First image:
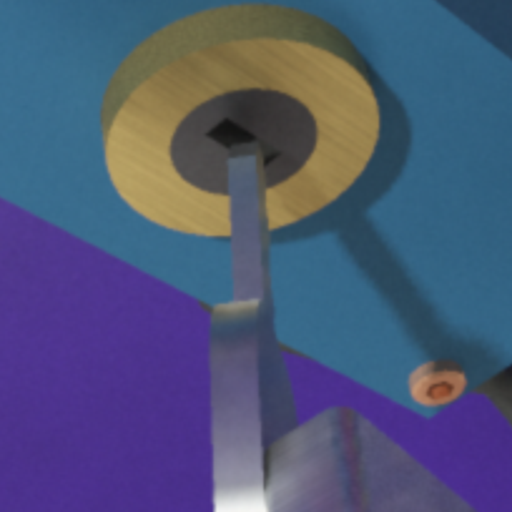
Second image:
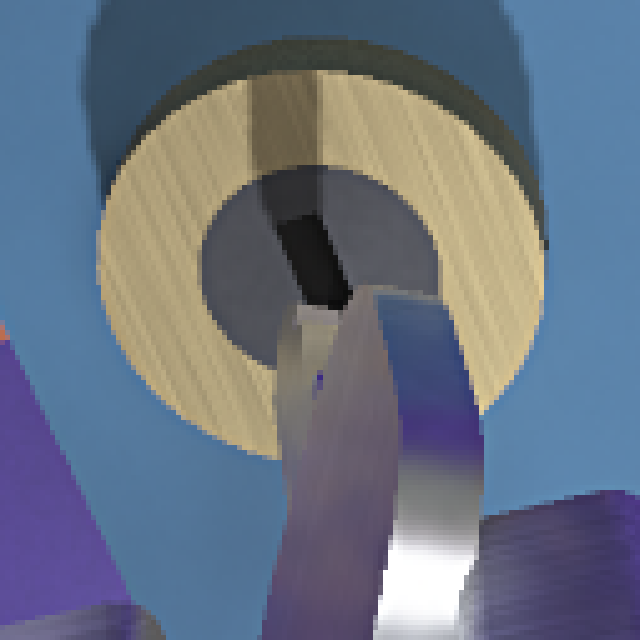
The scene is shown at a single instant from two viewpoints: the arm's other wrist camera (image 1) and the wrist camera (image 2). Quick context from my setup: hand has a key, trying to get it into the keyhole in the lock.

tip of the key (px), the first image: [247, 150]
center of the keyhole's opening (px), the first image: [244, 143]
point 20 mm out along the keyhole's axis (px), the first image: [286, 325]
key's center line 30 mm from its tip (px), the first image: [264, 482]
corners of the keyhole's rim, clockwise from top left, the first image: [204, 134], [225, 117], [282, 152], [261, 168]
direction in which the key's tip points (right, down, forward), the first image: [-0.05, -0.85, 0.52]
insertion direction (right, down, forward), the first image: [-0.17, -0.75, 0.64]
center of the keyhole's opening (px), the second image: [319, 274]
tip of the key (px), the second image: [304, 322]
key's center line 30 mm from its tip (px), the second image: [355, 602]
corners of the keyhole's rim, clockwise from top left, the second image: [273, 224], [318, 211], [365, 324], [320, 336]
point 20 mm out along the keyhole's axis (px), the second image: [276, 476]
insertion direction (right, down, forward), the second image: [0.09, -0.43, 0.90]
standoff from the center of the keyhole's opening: 2.4 mm
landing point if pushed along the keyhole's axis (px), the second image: [309, 300]
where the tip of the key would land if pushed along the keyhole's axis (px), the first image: [242, 129]
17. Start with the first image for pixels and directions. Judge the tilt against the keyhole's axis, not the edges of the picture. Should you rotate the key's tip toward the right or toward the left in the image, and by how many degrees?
Toward the left, 8°
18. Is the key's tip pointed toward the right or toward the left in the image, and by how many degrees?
Toward the right, 8°
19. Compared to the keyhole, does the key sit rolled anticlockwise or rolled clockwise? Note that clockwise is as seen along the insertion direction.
clockwise
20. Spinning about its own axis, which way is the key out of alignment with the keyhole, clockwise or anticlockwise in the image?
It's out clockwise.
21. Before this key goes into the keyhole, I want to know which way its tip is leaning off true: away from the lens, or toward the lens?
Toward the lens
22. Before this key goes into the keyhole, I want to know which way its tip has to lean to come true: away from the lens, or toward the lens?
Away from the lens
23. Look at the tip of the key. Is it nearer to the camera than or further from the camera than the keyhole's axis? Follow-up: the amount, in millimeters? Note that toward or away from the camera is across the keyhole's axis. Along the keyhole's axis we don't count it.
nearer, 1.7 mm
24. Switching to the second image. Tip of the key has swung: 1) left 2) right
1
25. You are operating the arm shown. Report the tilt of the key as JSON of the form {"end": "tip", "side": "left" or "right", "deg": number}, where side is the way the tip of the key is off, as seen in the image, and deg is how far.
{"end": "tip", "side": "left", "deg": 9}
